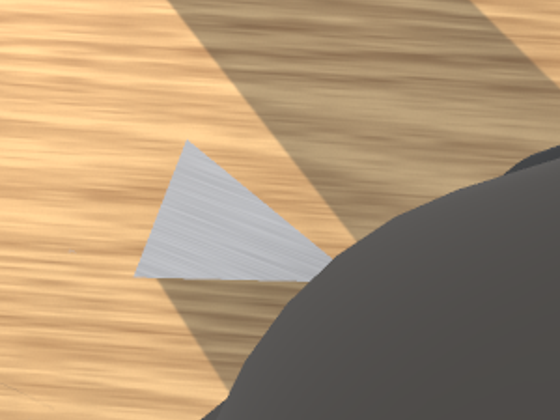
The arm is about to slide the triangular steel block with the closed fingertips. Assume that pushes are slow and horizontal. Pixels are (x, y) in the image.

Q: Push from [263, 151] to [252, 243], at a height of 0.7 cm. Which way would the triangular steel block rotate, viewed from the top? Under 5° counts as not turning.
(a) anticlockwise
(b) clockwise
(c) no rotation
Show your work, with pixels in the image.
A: In the image, it goes mostly down.
The center of mass is at [229, 234].
The push's line passes right of the center of mass.
Pushing down, right of the center of mass, turns it clockwise.
Answer: b
